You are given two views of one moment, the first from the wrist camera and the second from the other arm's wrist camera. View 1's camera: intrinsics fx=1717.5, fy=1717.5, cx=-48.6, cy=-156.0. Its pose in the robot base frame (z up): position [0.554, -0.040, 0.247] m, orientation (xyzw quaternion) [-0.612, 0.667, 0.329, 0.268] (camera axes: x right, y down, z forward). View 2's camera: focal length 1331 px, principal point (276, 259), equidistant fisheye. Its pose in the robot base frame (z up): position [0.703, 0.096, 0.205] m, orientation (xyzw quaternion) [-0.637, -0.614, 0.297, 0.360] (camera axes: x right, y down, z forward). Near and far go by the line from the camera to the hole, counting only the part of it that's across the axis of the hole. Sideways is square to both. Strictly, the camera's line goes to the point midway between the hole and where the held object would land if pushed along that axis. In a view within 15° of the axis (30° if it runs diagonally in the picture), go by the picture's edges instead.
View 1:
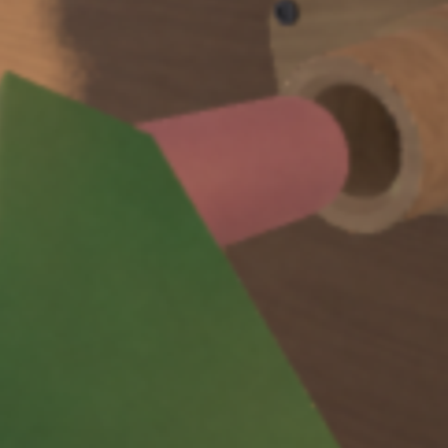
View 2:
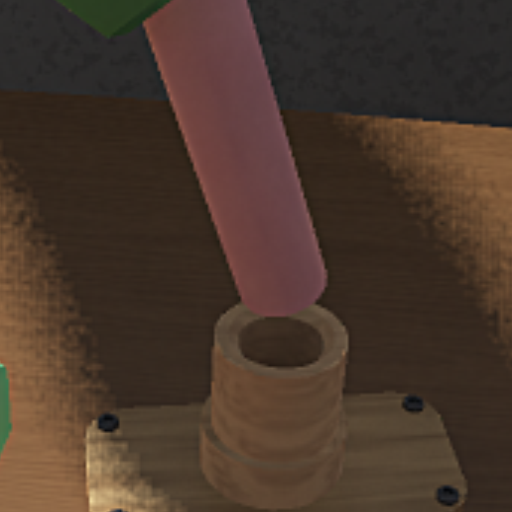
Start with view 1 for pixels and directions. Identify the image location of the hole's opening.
(345, 143)
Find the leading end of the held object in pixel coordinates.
(290, 155)
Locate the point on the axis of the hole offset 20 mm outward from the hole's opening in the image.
(259, 174)
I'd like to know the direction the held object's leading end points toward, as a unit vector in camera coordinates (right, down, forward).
[0.54, 0.05, 0.84]
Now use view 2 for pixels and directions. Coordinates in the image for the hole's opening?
(281, 334)
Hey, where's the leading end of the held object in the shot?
(283, 284)
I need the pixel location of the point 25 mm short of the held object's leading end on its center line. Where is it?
(253, 191)
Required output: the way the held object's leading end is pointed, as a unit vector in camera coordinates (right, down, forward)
[0.22, 0.70, 0.68]
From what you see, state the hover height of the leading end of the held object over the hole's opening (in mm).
13.6
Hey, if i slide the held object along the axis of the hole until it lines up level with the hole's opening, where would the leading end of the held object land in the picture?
(278, 338)
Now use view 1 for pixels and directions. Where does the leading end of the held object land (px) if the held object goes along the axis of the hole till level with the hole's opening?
(347, 135)
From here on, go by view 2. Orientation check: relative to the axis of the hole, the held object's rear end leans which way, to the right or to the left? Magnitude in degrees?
16° left
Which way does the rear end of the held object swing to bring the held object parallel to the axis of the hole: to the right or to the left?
Right
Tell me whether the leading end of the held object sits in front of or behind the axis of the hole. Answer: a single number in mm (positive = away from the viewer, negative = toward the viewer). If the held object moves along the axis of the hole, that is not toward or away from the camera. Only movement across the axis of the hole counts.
-1.4
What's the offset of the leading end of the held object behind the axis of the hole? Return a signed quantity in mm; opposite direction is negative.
-1.4
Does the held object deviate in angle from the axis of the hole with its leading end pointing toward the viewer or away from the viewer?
Away
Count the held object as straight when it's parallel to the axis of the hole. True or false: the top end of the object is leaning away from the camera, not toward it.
False
